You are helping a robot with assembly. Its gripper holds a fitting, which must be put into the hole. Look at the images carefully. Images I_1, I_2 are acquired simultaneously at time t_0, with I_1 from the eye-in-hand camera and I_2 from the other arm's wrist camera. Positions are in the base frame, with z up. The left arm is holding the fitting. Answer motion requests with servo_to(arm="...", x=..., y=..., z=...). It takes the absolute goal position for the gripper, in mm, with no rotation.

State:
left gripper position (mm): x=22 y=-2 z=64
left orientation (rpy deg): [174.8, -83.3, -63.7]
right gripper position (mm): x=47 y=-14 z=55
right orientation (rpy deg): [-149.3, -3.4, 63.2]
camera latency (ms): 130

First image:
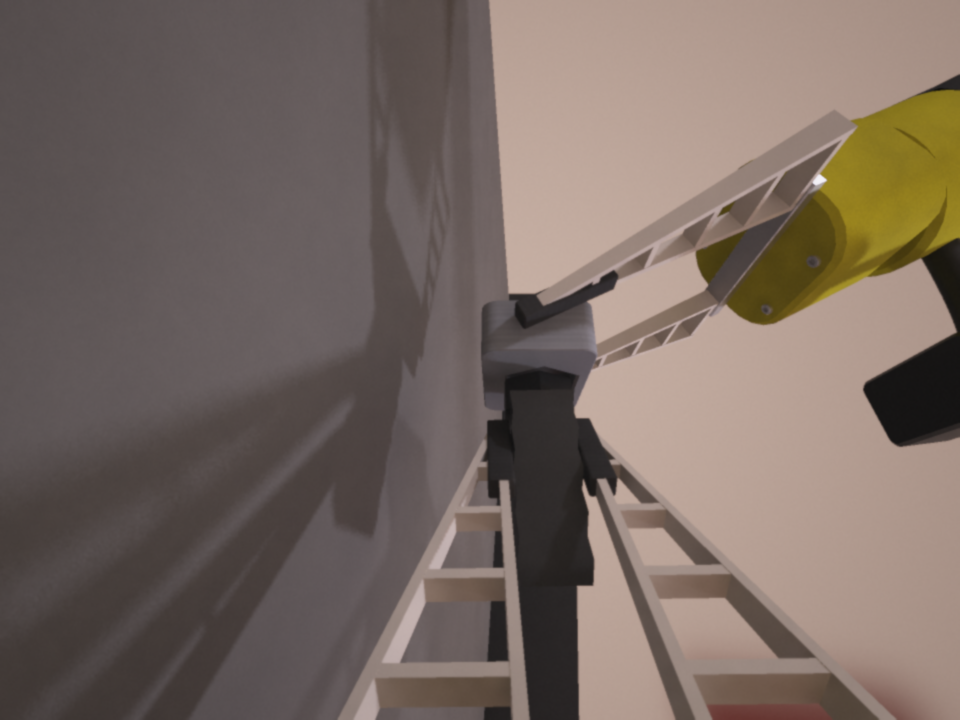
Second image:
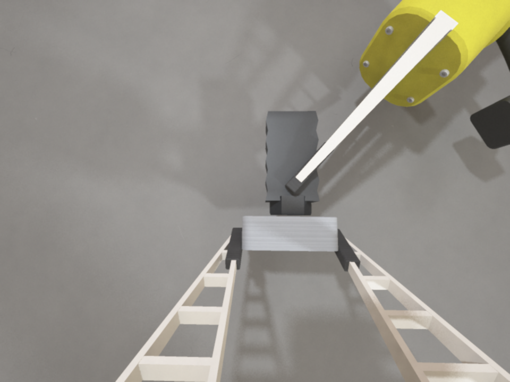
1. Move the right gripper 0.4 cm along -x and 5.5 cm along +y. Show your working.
Now at x=47 y=-14 z=55
Move by x=-4 y=55 z=0
x: 47 - 4 = 43
y: -14 + 55 = 41
z: 55 + 0 = 55
Final answer: servo_to(arm="right", x=43, y=41, z=55)
